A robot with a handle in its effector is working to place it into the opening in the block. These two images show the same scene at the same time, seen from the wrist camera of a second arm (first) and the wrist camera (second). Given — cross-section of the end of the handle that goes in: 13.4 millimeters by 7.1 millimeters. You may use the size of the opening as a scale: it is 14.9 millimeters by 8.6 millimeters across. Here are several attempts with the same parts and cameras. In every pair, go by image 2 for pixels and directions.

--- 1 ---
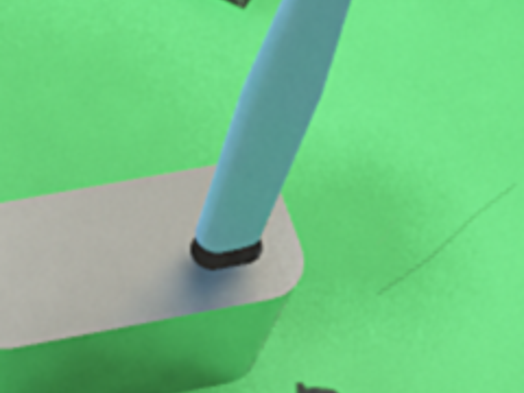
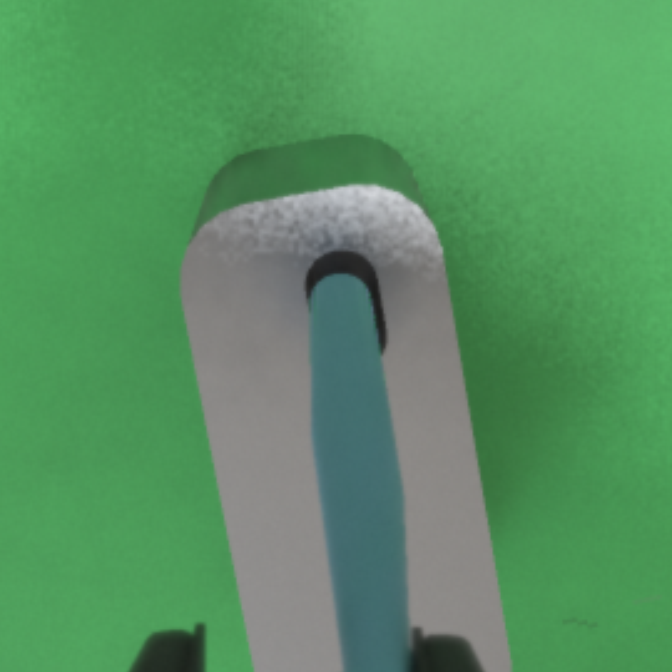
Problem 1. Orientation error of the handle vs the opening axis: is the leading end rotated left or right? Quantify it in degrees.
0°
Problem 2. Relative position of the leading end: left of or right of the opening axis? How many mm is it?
left, 0.2 mm
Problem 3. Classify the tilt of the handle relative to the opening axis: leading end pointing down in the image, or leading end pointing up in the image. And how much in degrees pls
0°
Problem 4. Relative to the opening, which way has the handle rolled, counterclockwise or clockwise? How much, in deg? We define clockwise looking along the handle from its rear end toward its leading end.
0°
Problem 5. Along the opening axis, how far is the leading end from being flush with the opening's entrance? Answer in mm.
2.7 mm

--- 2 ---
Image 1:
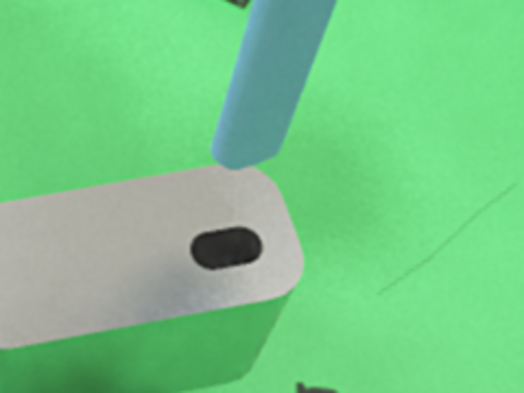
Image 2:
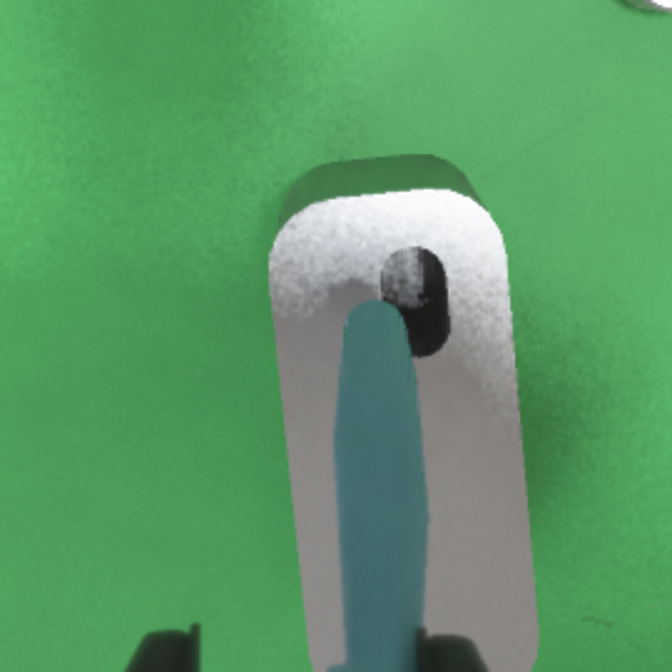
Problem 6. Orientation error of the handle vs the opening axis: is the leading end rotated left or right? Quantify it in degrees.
right, 1°
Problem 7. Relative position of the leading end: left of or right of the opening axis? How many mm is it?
left, 5.2 mm
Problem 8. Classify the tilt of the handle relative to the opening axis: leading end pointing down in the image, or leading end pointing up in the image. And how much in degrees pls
0°
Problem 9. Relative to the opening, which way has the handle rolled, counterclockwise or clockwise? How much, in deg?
counterclockwise, 7°
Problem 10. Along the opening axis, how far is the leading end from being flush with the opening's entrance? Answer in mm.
27.2 mm

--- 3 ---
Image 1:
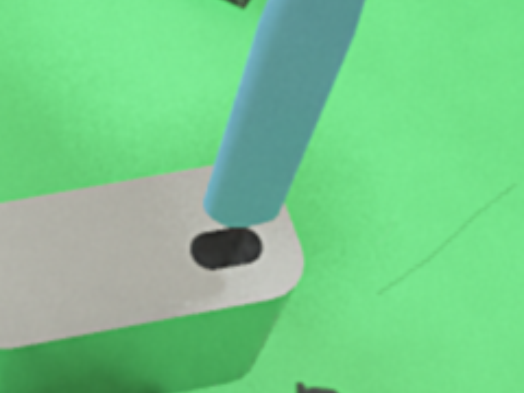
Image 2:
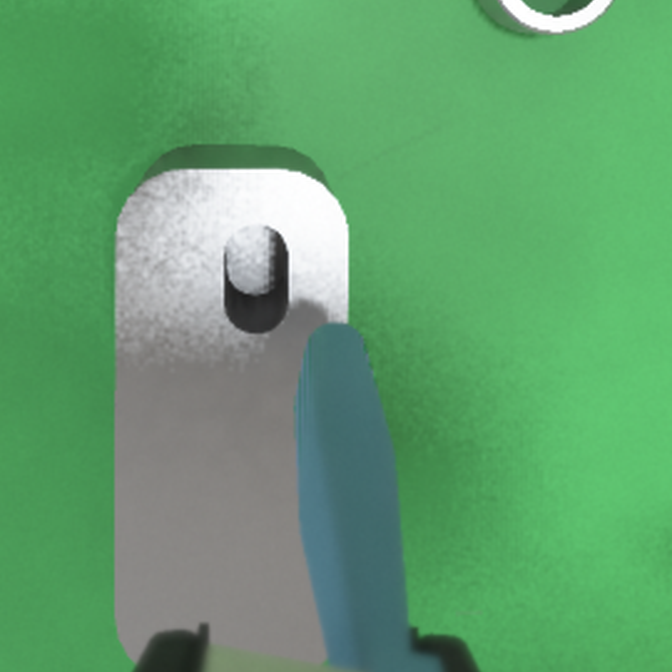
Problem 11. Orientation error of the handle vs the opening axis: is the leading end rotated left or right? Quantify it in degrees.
right, 1°
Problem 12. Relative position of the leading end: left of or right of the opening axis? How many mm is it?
right, 8.4 mm
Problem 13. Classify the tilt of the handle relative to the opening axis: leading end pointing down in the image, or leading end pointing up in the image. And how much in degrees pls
0°
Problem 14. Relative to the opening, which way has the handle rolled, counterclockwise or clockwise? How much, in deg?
clockwise, 11°
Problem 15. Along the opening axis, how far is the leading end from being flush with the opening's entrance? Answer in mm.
32.3 mm

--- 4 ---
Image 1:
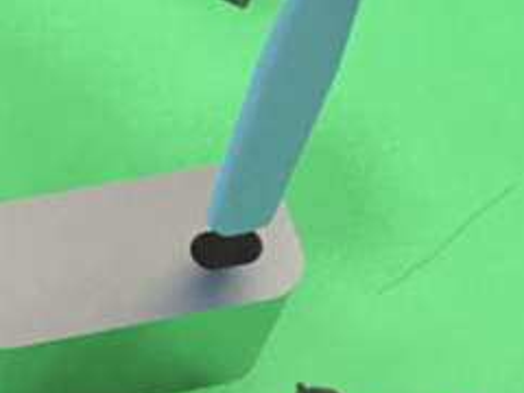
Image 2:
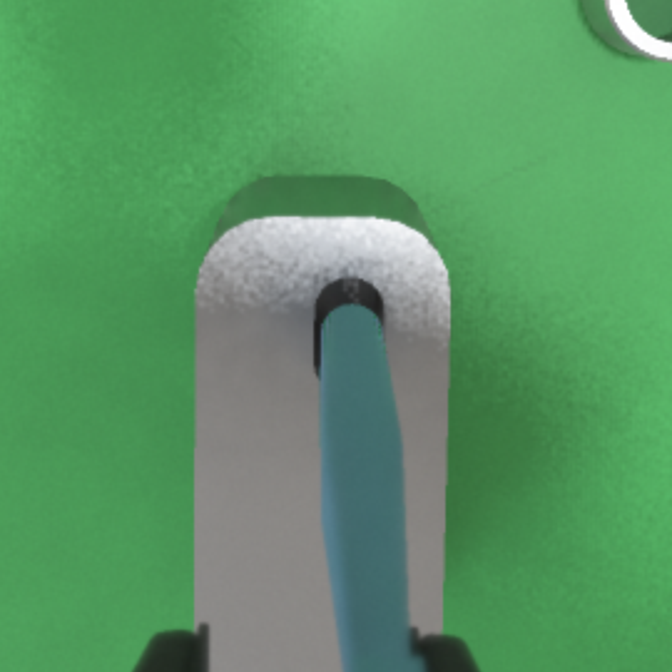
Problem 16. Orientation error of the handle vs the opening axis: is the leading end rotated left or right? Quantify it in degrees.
0°
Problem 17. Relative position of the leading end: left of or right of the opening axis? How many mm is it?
0.0 mm
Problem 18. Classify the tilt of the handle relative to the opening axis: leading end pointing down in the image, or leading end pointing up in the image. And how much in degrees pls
0°
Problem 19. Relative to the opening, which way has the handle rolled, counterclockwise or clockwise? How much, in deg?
0°
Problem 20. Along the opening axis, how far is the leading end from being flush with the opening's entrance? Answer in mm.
10.4 mm

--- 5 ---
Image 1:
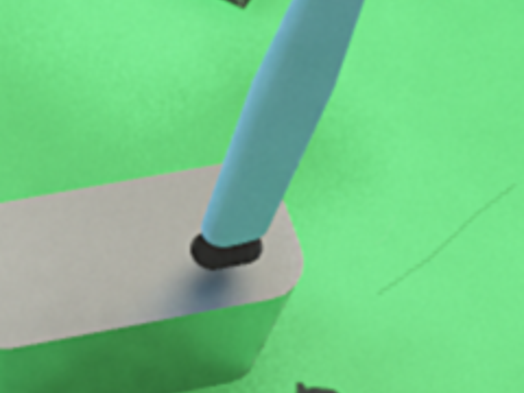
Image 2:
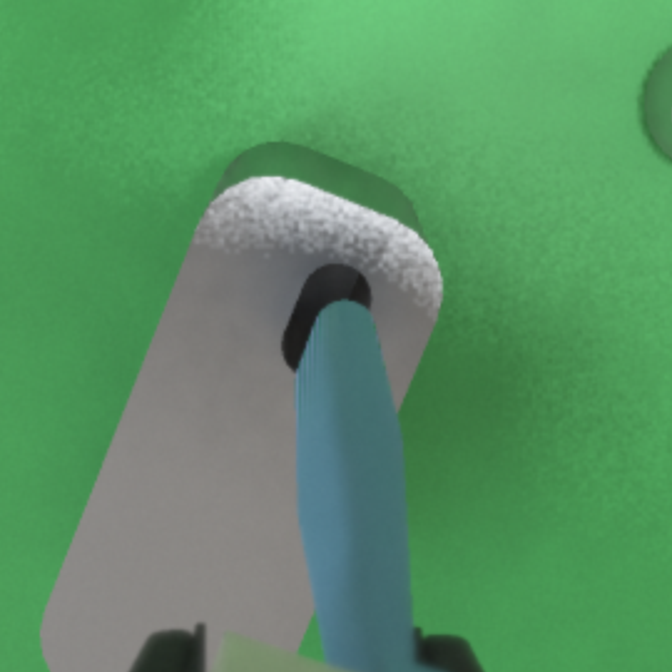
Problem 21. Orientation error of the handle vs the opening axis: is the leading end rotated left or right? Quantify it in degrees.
left, 1°
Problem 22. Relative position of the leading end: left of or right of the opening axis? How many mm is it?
right, 0.9 mm
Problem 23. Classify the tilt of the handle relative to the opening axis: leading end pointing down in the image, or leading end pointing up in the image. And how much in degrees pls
0°
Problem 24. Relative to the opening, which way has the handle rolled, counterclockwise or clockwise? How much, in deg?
counterclockwise, 2°
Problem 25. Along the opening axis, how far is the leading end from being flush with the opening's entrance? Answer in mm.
8.9 mm

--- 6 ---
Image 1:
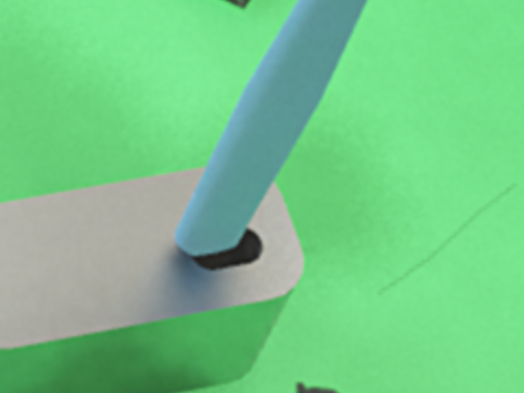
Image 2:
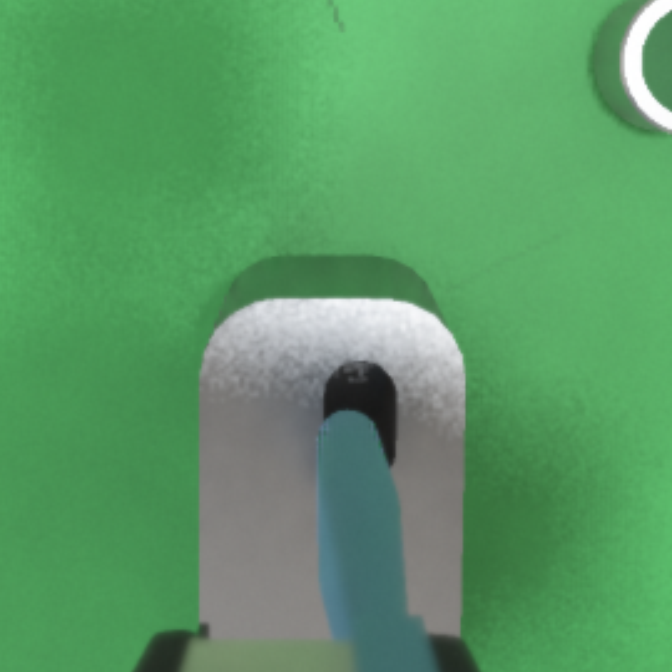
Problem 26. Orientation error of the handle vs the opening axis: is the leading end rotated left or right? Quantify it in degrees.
0°
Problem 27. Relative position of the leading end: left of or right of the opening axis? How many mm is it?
left, 1.5 mm
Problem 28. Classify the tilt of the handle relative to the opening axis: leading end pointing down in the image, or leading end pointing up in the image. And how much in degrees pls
down, 5°
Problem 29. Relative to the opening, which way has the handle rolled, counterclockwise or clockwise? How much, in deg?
0°
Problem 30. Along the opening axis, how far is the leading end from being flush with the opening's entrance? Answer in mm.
0.5 mm
